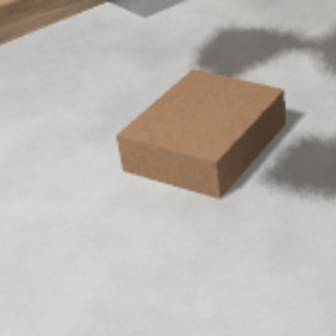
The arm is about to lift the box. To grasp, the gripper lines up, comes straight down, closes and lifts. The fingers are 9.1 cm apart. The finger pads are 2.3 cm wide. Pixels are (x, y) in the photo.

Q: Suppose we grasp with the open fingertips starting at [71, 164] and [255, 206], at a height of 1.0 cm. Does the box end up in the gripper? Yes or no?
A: No
